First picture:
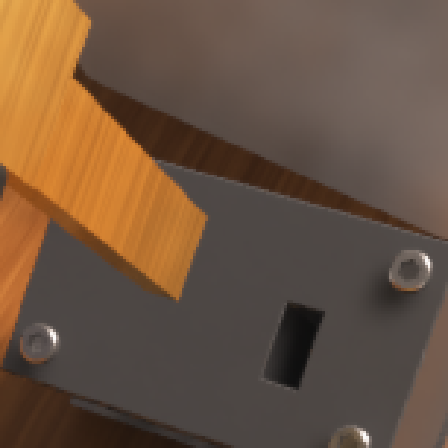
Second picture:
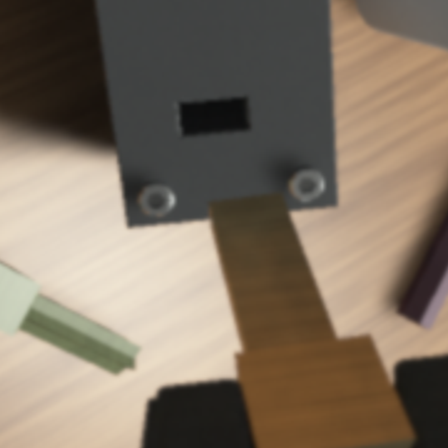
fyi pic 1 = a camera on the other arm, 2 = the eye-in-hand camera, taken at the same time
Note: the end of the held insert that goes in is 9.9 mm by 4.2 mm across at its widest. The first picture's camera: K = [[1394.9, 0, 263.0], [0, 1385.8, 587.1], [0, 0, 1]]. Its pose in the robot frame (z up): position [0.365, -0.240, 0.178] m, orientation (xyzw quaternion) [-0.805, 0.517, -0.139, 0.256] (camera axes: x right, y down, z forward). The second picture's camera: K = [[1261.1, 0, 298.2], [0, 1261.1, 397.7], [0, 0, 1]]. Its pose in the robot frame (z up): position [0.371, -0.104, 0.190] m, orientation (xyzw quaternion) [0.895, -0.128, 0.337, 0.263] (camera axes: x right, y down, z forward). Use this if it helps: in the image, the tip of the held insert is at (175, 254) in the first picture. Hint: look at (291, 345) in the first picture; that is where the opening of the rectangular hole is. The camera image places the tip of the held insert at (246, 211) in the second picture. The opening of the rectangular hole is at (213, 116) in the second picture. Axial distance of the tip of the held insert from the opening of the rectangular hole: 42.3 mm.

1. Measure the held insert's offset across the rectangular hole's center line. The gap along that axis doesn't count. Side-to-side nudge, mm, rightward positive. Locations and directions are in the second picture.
-1.9 mm

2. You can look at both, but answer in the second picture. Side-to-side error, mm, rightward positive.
1.9 mm

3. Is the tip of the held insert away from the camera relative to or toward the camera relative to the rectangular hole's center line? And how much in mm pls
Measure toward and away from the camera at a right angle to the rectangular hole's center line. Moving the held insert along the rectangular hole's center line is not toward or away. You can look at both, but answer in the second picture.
Toward, 2.6 mm

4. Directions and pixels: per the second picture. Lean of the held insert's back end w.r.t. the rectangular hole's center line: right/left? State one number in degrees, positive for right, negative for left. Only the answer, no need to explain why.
2.4

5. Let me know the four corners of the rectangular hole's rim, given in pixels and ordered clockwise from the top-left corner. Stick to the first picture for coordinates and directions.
(286, 302), (322, 313), (296, 389), (260, 378)

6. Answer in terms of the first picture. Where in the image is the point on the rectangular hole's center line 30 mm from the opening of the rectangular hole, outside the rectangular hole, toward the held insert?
(226, 298)

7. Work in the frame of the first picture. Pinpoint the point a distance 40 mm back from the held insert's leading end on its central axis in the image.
(20, 115)

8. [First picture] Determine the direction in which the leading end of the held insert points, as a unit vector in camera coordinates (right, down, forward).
[0.26, 0.06, 0.96]

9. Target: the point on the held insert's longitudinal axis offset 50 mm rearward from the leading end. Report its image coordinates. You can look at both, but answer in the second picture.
(313, 420)

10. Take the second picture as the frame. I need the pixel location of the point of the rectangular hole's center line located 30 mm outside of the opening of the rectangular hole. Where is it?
(228, 193)

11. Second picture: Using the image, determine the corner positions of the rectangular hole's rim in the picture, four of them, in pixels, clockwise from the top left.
(177, 103), (247, 96), (249, 129), (180, 136)

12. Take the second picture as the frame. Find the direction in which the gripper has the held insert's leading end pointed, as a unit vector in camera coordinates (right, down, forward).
[-0.17, -0.54, 0.82]

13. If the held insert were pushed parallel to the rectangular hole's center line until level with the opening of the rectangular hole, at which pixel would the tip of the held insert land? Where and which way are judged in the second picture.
(222, 99)

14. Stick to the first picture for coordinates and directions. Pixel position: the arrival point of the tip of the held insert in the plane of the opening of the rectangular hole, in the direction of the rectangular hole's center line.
(277, 329)
